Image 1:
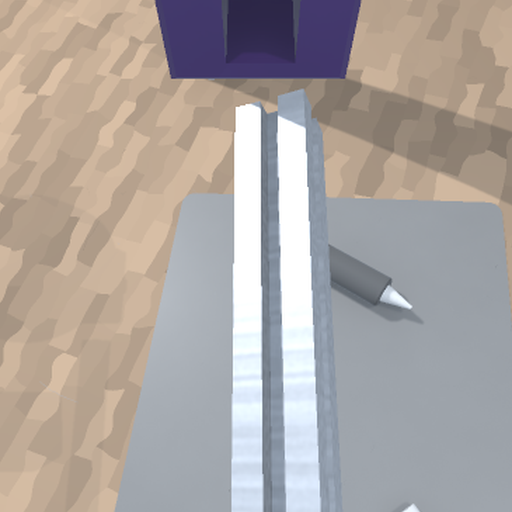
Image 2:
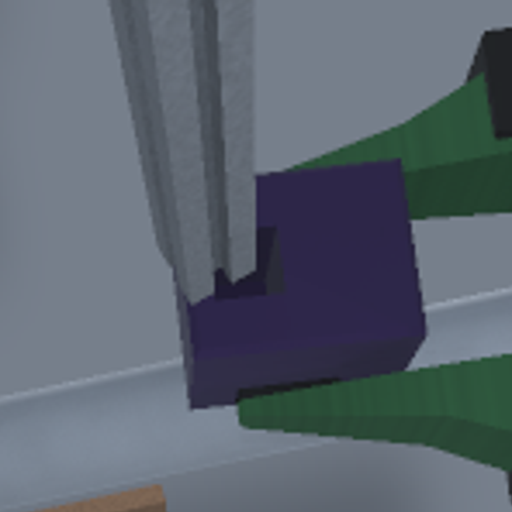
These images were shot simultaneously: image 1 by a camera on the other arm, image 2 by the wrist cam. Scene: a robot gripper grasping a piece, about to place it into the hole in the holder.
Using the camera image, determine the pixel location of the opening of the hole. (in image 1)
(260,31)
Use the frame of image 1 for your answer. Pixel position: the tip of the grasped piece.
(280,120)
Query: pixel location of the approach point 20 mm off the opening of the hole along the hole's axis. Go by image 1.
(261,145)
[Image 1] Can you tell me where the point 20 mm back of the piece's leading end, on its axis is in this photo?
(283,246)
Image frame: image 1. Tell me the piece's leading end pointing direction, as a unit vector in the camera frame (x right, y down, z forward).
[-0.01, -0.95, 0.30]
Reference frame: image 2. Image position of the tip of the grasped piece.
(205,258)
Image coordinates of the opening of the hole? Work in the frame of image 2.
(245,263)
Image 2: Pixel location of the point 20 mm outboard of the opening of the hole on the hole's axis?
(256,198)
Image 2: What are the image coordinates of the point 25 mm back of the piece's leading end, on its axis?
(197,171)
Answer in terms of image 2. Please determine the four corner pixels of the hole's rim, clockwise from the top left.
(206,233), (277,225), (286,292), (214,300)
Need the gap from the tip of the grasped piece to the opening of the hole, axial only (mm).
9.9
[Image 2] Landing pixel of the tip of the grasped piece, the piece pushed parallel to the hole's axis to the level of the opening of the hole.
(203,286)
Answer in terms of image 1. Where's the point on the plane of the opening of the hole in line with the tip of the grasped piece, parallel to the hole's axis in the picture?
(279,70)
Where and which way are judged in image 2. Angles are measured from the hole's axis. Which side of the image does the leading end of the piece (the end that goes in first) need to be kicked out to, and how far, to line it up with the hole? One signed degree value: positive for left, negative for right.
4°
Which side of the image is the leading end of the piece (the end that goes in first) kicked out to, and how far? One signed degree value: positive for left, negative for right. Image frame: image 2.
-4°
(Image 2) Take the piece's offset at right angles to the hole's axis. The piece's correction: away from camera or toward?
Away from the camera.
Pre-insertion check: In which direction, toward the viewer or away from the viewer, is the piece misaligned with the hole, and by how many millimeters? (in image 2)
Toward the viewer, 4.4 mm
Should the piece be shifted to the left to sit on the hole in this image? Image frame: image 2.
No
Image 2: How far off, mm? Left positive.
5.7 mm
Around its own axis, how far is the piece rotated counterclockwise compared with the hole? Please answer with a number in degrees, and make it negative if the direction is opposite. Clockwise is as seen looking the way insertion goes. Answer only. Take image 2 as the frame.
22
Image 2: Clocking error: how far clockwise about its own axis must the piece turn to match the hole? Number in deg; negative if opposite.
22
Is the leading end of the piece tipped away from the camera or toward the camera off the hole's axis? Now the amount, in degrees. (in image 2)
1 degree away
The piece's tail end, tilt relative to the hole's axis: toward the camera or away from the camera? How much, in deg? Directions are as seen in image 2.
1 degree toward
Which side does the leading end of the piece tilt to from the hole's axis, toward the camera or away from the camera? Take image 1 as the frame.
toward
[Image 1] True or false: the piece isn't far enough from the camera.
False
